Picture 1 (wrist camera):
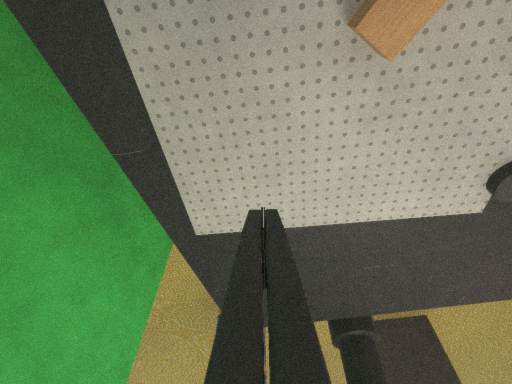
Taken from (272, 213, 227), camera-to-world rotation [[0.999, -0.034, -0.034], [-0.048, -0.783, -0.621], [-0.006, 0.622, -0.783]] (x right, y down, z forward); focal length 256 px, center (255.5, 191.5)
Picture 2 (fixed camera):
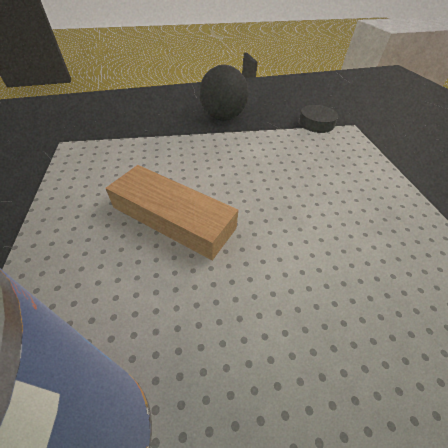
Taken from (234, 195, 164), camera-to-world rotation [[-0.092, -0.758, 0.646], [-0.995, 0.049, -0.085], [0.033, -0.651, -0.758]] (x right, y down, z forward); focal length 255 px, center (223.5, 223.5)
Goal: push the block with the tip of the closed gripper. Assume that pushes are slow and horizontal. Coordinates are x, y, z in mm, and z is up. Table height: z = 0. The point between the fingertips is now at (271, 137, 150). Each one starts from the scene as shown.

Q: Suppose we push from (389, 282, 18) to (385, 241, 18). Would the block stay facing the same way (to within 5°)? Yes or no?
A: No

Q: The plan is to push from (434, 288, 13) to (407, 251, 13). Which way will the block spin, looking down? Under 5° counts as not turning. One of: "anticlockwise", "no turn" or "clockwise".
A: no turn

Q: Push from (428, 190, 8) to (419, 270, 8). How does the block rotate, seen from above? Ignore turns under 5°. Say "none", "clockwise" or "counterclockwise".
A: counterclockwise

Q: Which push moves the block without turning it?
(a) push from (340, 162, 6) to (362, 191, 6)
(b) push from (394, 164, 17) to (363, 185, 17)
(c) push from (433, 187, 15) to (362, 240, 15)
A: (a)

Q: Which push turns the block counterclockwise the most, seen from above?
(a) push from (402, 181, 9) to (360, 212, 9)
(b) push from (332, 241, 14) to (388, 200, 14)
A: (b)

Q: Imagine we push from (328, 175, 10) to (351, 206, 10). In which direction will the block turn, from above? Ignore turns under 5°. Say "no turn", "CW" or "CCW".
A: CW

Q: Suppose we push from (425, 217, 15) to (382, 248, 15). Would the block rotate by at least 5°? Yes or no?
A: Yes

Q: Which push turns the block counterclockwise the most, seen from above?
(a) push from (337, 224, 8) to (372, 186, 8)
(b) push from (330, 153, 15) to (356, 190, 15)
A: (a)

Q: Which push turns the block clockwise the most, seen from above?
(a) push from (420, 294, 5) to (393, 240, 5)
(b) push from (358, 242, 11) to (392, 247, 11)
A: (b)
